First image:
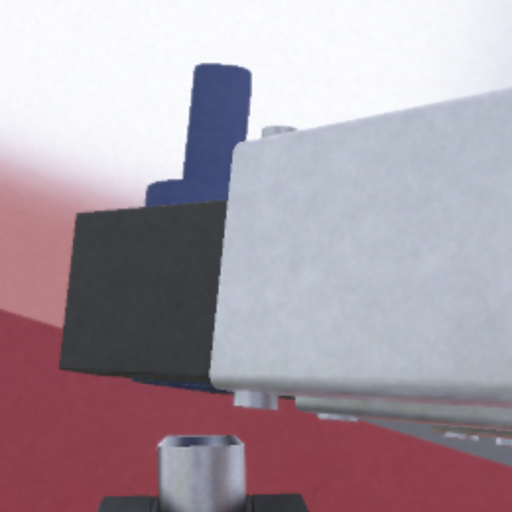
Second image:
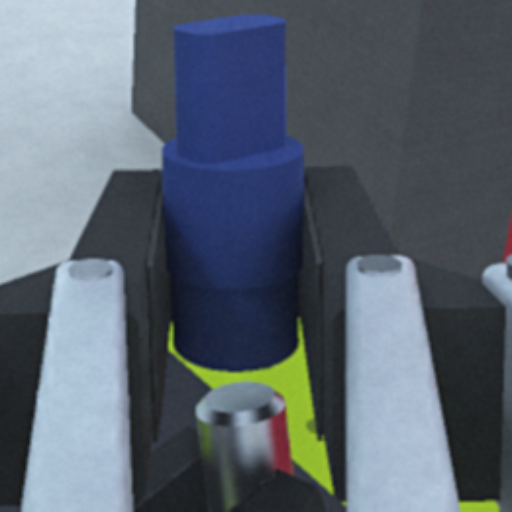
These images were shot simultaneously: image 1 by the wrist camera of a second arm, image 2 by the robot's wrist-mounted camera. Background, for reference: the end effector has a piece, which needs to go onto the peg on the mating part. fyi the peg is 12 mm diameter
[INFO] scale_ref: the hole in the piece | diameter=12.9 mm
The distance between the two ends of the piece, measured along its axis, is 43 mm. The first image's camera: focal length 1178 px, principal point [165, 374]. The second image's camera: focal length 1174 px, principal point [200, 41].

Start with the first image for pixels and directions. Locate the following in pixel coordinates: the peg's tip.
[200, 435]
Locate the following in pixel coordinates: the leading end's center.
[190, 387]
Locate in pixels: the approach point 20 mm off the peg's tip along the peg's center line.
[197, 289]
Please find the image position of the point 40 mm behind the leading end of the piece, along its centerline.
[221, 103]
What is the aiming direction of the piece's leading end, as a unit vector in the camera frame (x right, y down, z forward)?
[-0.11, 0.99, -0.05]
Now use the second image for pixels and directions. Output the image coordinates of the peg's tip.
[239, 396]
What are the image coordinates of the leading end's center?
[236, 343]
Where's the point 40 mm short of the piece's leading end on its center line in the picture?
[230, 49]
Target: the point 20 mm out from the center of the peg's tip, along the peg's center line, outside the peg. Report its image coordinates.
[221, 250]
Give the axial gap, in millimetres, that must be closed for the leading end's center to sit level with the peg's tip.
7 mm
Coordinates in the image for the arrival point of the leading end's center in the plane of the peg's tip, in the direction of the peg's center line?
[241, 390]
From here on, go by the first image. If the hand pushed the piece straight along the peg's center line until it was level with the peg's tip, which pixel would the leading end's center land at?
[191, 435]
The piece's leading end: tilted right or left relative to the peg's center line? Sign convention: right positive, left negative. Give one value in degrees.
-7
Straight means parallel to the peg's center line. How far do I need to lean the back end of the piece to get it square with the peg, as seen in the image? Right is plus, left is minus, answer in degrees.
-7°
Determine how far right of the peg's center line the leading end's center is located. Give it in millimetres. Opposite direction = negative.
-1
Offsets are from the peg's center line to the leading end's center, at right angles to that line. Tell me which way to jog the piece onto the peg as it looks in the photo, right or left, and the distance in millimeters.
Right, 1 millimeter
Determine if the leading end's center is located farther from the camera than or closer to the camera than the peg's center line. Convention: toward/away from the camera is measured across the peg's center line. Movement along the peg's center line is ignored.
Farther
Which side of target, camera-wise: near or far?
Far.
